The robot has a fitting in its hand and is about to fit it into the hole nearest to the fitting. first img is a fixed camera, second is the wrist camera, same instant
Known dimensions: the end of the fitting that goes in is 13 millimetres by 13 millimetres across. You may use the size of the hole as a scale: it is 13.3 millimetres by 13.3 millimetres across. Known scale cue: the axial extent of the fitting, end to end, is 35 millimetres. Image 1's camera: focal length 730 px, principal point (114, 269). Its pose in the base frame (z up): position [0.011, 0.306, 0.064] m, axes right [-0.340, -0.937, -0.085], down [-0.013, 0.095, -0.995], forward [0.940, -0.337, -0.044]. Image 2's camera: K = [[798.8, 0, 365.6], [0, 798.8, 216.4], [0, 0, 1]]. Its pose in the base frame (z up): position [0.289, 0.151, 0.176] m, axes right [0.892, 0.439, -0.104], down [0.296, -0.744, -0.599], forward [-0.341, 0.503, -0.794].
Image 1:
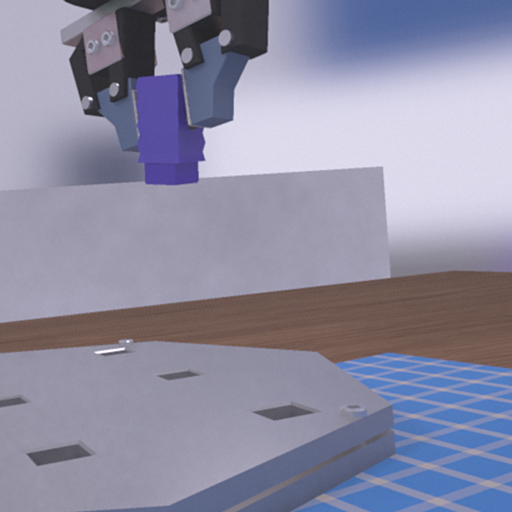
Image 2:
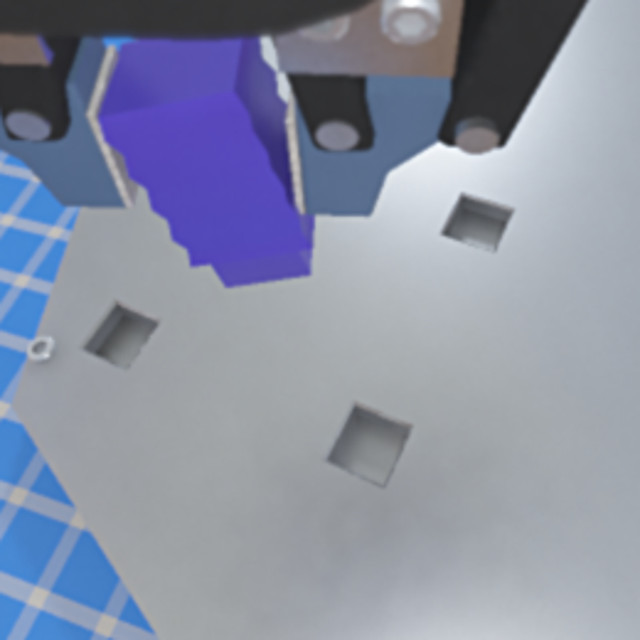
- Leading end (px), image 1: (171, 183)
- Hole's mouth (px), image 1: (178, 374)
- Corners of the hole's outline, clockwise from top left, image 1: (154, 374), (187, 368), (204, 374), (169, 379)
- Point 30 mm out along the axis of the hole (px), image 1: (171, 290)
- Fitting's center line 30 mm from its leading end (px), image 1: (170, 92)
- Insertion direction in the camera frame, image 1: [0.09, 1.00, 0.04]
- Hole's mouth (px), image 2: (368, 442)
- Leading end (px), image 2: (272, 248)
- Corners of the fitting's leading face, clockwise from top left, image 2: (238, 223), (314, 210), (310, 276), (229, 288)
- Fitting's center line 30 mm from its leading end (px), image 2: (192, 99)
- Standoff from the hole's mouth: 66.8 mm
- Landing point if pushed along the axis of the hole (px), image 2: (333, 424)
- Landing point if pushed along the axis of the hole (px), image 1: (187, 378)
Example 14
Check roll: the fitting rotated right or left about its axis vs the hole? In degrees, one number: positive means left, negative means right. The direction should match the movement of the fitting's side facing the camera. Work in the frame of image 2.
-27
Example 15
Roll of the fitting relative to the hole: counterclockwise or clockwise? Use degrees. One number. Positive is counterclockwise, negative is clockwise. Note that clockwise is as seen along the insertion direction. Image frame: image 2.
27
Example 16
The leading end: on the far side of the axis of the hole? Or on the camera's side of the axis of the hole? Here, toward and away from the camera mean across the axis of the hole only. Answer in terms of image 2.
Far side
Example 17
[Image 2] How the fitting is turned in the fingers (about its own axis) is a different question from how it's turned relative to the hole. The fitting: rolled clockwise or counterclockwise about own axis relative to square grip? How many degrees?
Counterclockwise, 2°
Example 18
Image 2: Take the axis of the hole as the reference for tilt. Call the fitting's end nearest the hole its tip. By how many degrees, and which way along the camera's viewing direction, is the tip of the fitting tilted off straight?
6° toward the camera
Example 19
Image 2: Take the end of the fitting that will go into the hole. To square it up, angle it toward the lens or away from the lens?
Away from the lens
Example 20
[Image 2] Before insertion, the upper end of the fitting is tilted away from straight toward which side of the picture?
Left
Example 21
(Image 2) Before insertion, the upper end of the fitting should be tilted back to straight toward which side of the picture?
Right
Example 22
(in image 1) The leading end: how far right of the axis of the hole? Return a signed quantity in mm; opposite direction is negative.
3.0
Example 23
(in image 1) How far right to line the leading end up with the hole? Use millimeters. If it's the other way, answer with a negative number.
-3.0
